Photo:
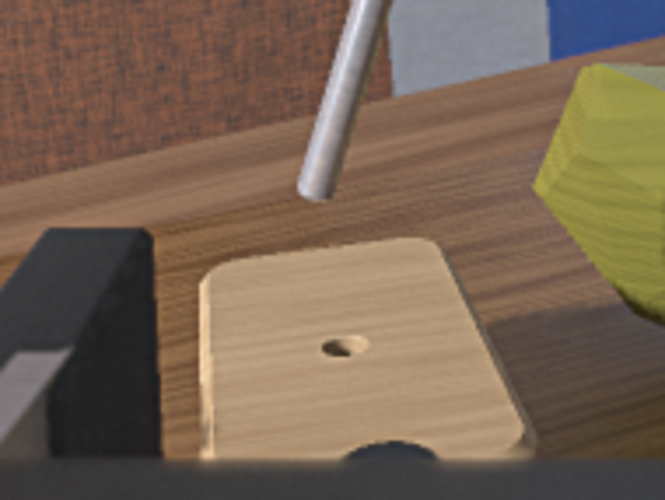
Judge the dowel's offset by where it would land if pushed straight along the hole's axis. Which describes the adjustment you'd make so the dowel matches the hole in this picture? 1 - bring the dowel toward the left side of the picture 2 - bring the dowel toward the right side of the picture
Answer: 2

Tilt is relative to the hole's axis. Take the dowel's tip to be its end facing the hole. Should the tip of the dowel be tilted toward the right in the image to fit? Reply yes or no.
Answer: yes

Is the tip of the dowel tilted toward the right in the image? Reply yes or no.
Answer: no

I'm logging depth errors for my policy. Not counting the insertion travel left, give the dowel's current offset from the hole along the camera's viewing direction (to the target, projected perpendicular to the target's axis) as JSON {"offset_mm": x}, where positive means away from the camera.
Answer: {"offset_mm": 3.0}
